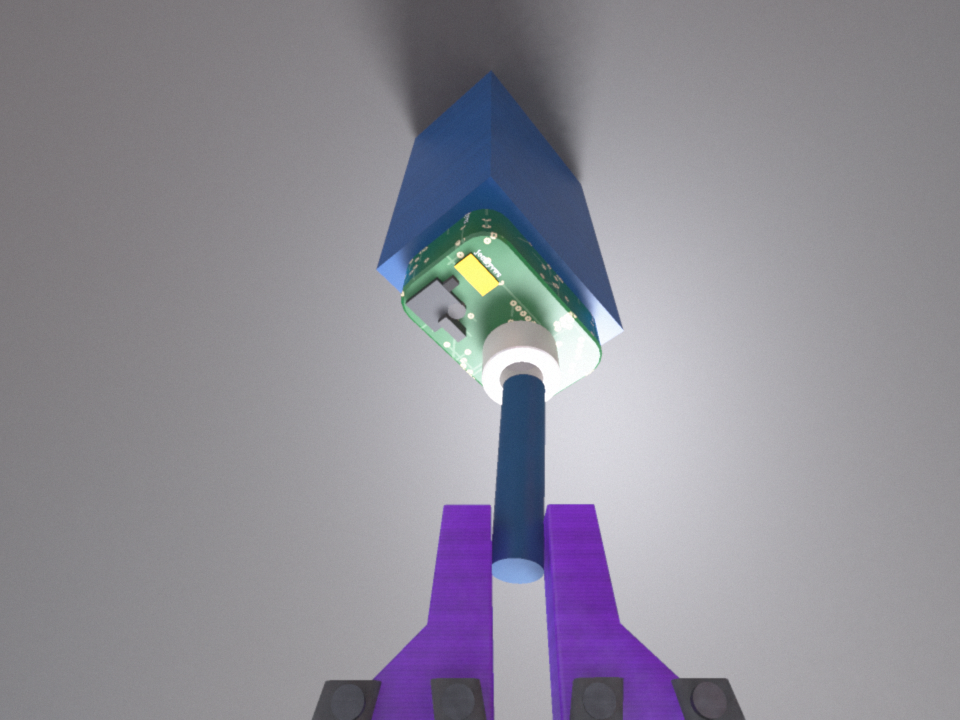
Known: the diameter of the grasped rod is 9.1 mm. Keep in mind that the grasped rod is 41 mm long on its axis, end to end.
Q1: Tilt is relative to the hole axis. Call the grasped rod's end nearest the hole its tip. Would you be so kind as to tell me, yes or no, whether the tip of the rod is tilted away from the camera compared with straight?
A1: No

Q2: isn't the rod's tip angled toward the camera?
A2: yes

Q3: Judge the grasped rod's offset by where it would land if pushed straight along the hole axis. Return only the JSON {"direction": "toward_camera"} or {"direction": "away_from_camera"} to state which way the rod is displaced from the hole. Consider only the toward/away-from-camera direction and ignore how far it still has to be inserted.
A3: {"direction": "toward_camera"}

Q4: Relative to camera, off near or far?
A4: Near

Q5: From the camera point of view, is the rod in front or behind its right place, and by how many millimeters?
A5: In front, 10.0 mm

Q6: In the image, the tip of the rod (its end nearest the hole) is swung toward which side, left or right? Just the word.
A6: right

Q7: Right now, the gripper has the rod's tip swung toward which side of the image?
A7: Right

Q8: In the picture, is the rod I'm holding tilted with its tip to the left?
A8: No
